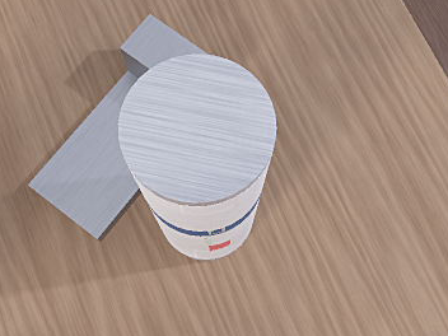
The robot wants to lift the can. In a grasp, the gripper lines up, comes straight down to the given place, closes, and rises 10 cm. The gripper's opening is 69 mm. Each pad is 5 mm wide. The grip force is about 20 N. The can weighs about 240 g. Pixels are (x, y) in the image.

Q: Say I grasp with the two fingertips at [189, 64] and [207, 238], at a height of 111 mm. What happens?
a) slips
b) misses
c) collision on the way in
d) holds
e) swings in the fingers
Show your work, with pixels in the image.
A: Way in: clear.
The fingers overlap it by 23 mm from their tips.
Width at the pads: 52 mm
Once gripped, the pads press on it head-on.
Weight: about 240 g
Center of mass: [203, 181], 1 mm horizontally from the middle of where it's gripped
The pads can hold that.
Answer: d
